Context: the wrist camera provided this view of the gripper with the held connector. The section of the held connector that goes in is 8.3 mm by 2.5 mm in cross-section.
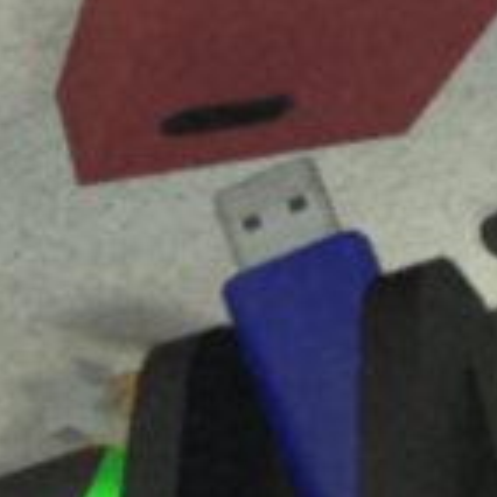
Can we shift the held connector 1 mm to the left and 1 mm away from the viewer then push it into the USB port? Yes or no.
No. Swing the held connector's rear end 4° to the left and 4° toward the viewer, pivoting on its tip. Twist it 27° clockwise, as seen from its rear end. Then make that move, and guide it straight in.
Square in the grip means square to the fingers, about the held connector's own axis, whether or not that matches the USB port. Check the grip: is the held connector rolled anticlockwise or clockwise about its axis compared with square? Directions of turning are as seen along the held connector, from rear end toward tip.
clockwise
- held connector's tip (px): [262, 177]
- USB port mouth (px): [227, 116]
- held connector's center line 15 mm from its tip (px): [333, 362]
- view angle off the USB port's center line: 68°
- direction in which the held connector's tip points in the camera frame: [-0.36, -0.89, 0.27]
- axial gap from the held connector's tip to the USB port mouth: 6 mm
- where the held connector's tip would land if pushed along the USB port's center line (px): [241, 108]
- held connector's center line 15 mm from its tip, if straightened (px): [318, 365]
